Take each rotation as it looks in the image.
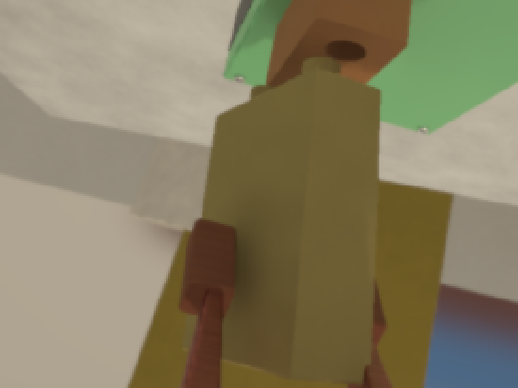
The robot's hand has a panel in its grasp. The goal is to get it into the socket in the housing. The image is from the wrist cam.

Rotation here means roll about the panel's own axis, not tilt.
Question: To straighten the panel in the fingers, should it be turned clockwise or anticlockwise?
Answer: Anticlockwise
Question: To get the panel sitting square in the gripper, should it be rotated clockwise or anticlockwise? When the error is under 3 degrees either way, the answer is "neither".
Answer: Anticlockwise
